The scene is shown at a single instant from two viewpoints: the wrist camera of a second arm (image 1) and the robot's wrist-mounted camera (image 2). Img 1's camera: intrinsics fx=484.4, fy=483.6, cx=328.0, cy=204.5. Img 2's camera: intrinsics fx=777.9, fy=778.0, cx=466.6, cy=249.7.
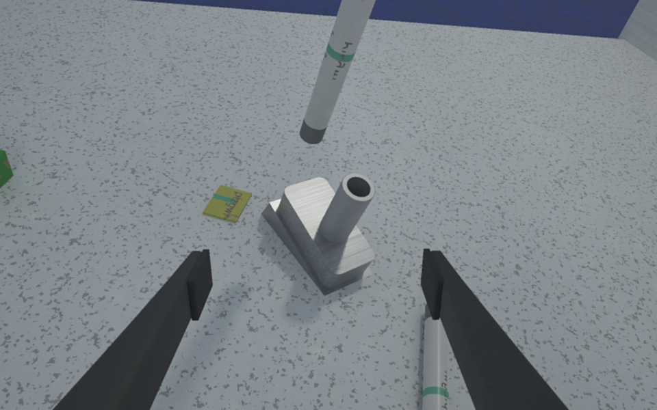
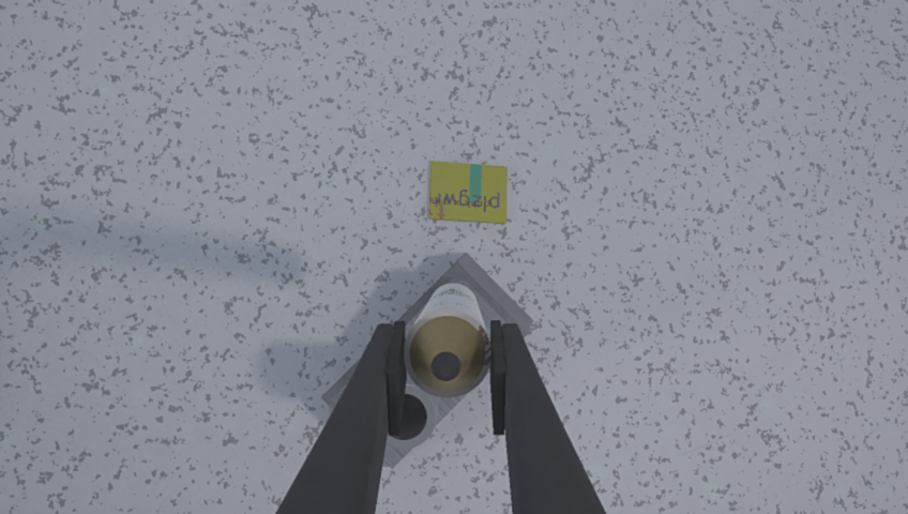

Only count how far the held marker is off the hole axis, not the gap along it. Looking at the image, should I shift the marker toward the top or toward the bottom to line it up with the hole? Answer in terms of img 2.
Shift it toward the bottom of the image.
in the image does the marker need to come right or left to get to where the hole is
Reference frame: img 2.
left
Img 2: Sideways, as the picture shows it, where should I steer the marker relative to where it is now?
Further left
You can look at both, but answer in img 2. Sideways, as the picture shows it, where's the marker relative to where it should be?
Too far right
